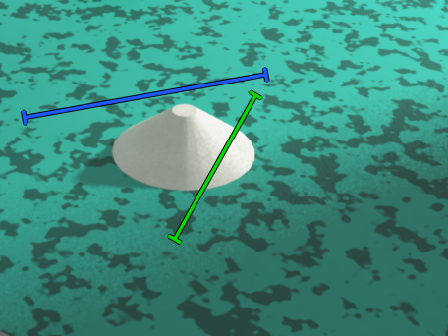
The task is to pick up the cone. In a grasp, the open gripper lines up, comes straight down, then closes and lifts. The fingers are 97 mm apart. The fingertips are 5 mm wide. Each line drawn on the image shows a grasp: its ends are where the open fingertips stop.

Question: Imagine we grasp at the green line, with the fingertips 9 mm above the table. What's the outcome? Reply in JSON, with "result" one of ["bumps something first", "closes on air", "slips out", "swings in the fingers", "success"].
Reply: {"result": "closes on air"}
